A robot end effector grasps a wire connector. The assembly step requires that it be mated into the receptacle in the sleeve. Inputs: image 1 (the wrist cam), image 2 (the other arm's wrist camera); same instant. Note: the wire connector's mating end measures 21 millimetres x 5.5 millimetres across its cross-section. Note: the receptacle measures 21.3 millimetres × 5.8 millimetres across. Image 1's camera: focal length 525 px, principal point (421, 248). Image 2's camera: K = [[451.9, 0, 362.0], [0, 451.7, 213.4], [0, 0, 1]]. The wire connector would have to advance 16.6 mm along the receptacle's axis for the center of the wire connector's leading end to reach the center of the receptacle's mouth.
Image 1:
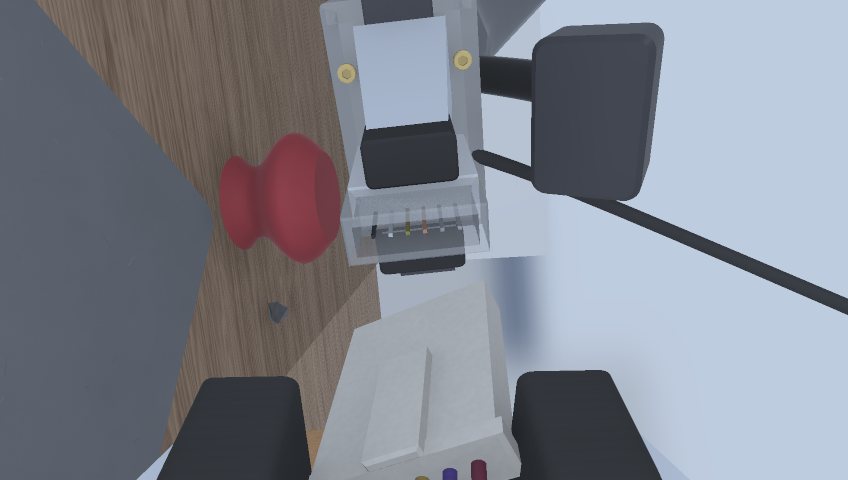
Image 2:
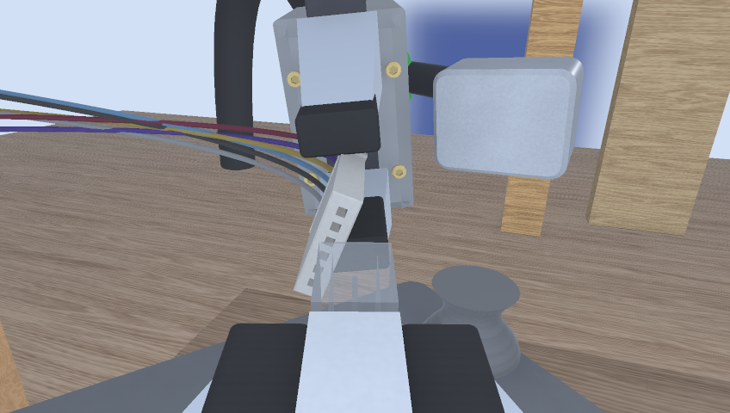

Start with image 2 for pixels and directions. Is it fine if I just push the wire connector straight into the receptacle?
Not yet. Tilt the wire connector's rear end 5° nearer to the camera, pivoting on its leading end. Twist it 21° clockwise, as seen from its rear end. Move the wire connector 5.0 mm to the right. Then push it straight in.

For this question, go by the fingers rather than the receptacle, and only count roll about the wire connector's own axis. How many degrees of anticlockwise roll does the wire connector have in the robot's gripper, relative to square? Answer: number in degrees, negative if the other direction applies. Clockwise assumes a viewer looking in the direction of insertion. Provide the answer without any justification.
27
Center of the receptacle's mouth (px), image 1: (416, 236)
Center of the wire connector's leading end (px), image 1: (425, 318)
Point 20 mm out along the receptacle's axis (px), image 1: (420, 303)
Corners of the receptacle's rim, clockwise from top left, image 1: (351, 227), (478, 214), (480, 244), (357, 257)
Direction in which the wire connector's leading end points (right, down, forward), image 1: [0.07, -0.46, 0.89]
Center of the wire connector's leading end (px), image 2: (326, 248)
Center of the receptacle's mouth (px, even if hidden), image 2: (354, 314)
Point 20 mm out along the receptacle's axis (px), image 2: (355, 240)
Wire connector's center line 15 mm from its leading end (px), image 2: (333, 215)
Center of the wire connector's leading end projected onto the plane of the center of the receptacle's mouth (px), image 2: (319, 312)
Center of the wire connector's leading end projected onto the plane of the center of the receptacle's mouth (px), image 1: (421, 261)

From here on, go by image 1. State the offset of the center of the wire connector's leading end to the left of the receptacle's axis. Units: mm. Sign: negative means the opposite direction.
-0.7

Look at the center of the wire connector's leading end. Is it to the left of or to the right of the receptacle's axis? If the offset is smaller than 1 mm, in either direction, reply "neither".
neither
